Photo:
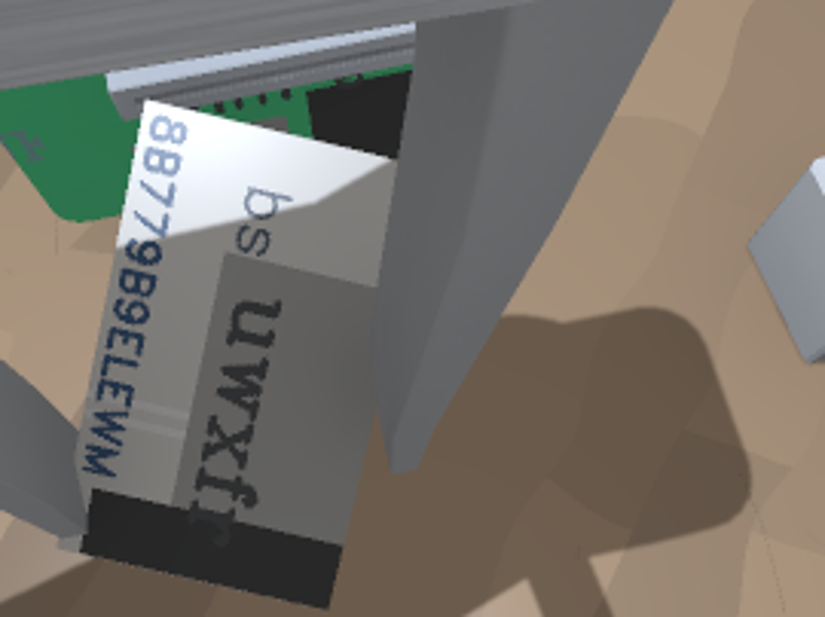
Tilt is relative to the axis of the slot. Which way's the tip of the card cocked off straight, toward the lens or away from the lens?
Toward
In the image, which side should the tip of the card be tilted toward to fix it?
Left
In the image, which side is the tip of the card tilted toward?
Right
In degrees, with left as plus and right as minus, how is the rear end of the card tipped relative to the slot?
+25°
